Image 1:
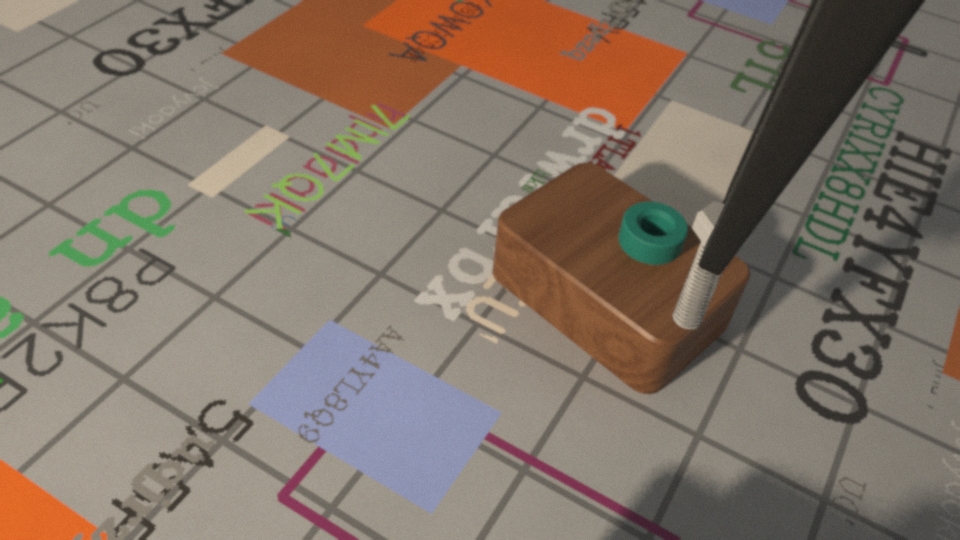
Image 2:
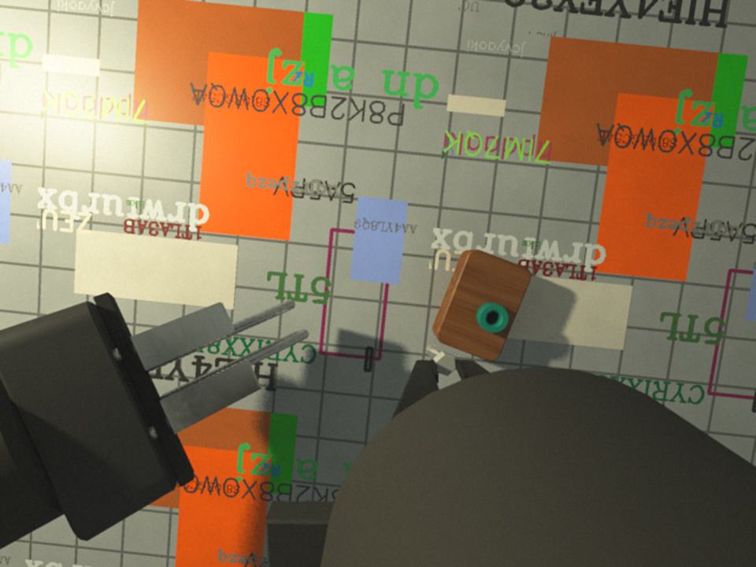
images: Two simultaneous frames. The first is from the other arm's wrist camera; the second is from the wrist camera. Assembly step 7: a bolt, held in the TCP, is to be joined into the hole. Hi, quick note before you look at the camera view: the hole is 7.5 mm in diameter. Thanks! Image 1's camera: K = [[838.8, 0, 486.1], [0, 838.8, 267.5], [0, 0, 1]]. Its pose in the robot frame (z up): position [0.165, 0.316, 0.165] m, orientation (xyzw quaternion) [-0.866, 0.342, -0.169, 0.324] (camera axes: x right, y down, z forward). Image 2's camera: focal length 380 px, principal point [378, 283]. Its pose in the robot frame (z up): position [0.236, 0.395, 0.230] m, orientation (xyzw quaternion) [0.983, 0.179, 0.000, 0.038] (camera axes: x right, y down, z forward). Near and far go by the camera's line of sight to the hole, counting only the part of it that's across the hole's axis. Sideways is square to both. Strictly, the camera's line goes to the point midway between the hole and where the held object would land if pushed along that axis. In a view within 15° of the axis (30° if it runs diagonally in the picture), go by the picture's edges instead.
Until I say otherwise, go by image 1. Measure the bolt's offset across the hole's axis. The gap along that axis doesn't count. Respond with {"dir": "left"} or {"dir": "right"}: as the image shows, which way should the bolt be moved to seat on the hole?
{"dir": "left"}
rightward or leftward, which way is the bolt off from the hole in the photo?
rightward
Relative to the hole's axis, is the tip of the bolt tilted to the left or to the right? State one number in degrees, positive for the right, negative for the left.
-1
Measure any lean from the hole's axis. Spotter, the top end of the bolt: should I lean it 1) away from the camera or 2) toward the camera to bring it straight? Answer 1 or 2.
2
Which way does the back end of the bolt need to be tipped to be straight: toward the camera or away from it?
The back end needs to be tipped toward the camera.
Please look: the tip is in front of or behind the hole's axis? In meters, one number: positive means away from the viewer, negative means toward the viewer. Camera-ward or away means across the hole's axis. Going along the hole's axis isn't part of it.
-0.0353
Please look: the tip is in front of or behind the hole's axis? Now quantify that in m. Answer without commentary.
In front, 0.0353 m
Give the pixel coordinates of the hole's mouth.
[655, 222]
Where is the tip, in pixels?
[686, 319]
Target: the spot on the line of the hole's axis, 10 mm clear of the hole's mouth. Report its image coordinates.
[665, 192]
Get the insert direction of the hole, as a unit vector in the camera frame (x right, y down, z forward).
[-0.07, 0.68, 0.73]
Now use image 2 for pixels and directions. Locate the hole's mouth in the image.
[494, 318]
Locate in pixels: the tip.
[431, 349]
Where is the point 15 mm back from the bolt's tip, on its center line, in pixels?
[439, 357]
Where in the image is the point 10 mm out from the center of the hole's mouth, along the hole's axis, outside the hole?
[499, 321]
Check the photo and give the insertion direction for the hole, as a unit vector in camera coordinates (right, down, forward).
[0.01, -0.07, 1.00]
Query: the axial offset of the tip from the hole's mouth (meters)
0.0090 m
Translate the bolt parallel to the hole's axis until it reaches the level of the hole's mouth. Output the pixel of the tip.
[429, 345]
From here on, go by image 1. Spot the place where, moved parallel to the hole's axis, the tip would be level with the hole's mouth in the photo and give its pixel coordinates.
[676, 346]
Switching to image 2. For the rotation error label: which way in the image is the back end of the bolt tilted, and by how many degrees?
Right, 7°
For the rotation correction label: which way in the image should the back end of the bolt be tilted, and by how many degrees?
Left, 7°
